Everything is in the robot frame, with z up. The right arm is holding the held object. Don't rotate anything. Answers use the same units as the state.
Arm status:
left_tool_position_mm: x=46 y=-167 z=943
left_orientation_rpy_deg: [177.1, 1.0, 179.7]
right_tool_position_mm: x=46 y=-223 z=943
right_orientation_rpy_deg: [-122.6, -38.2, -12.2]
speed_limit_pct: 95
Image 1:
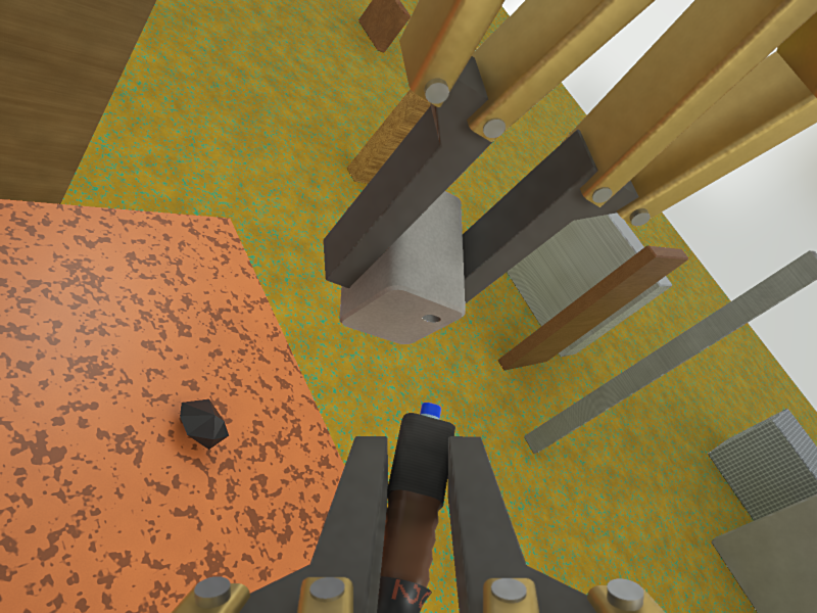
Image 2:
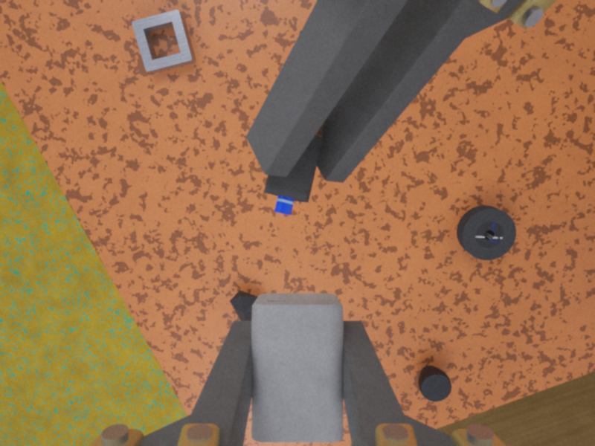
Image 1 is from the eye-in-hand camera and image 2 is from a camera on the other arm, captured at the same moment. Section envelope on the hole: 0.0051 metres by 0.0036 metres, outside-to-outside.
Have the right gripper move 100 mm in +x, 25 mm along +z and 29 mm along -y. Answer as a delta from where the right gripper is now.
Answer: x=100 y=-29 z=25
